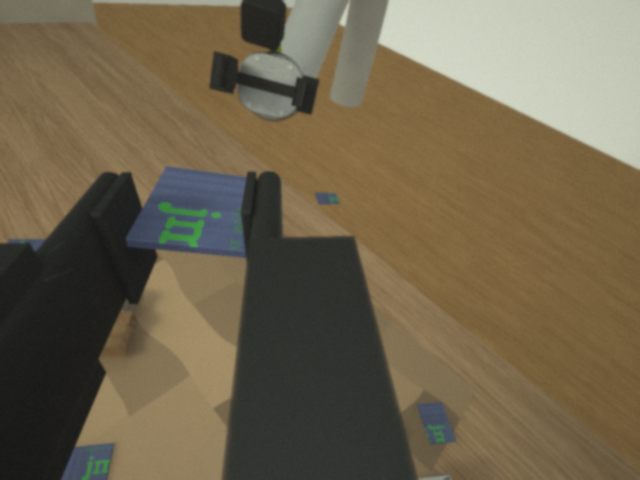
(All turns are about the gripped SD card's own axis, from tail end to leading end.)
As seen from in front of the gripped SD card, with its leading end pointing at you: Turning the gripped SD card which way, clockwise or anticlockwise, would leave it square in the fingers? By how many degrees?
9° clockwise

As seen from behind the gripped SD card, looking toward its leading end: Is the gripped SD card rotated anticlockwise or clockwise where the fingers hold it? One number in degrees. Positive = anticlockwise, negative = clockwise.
-9
